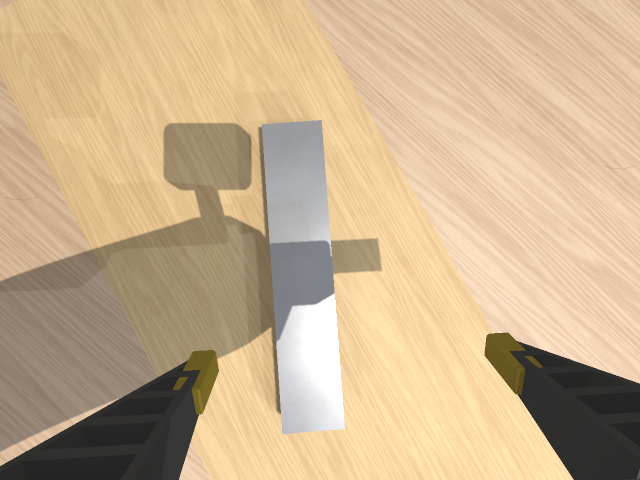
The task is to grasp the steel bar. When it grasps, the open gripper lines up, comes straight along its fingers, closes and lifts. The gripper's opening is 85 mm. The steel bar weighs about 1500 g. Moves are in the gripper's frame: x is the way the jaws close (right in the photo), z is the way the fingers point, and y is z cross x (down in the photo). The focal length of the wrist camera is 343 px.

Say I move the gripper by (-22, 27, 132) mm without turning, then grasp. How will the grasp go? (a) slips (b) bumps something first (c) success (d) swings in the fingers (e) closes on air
c
